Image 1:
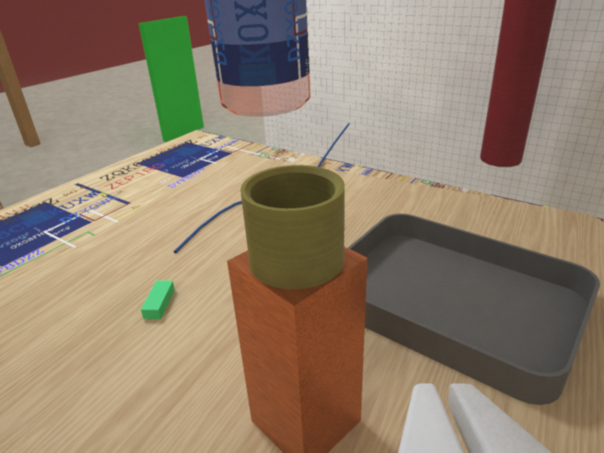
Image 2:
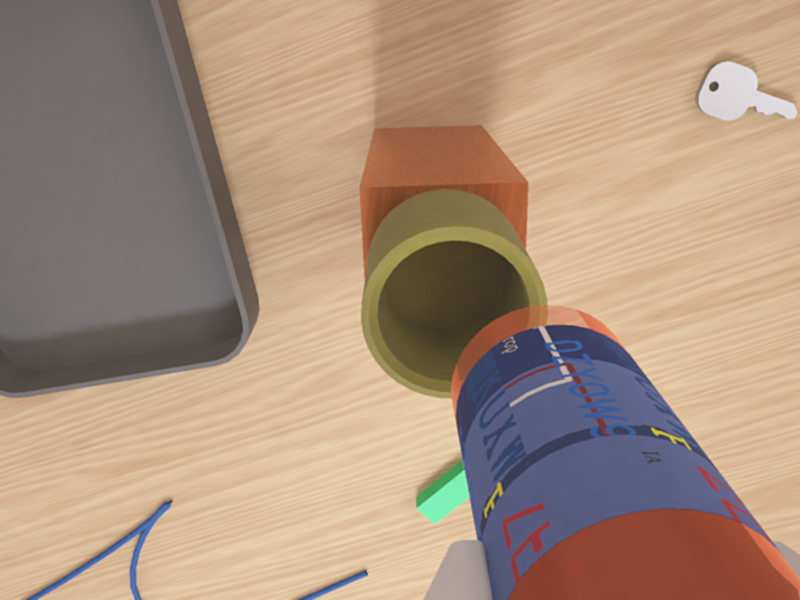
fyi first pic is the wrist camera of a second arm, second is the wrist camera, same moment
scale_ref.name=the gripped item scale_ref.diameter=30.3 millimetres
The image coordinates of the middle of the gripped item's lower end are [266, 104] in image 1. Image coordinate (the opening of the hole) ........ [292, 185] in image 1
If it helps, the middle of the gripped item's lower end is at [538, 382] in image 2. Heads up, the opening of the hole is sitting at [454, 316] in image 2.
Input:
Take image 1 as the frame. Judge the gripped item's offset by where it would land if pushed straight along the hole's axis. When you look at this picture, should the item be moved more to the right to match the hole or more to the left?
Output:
right
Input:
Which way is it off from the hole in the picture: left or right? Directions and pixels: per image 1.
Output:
Left
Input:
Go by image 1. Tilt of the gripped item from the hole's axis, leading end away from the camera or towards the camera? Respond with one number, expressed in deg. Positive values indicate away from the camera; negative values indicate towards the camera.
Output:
1
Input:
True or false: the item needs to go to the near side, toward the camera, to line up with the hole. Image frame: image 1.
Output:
False
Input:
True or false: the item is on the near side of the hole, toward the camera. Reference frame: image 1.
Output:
True
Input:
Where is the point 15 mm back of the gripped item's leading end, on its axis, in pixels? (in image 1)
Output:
[261, 57]
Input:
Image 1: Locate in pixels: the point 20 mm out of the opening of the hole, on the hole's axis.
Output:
[289, 137]
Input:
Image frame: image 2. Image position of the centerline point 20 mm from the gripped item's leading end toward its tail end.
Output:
[566, 447]
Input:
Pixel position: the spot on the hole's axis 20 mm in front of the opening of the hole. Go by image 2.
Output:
[461, 356]
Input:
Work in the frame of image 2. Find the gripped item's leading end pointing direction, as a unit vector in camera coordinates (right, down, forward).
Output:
[-0.02, -0.36, 0.93]
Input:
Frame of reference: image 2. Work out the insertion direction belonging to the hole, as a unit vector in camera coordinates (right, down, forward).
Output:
[0.00, -0.37, 0.93]
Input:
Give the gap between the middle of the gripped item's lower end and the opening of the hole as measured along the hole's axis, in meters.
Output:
0.0356
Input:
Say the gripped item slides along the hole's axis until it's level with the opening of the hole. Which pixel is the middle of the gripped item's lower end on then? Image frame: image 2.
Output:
[508, 305]
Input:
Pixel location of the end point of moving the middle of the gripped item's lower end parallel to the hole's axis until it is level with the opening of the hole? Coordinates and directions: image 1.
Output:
[273, 197]
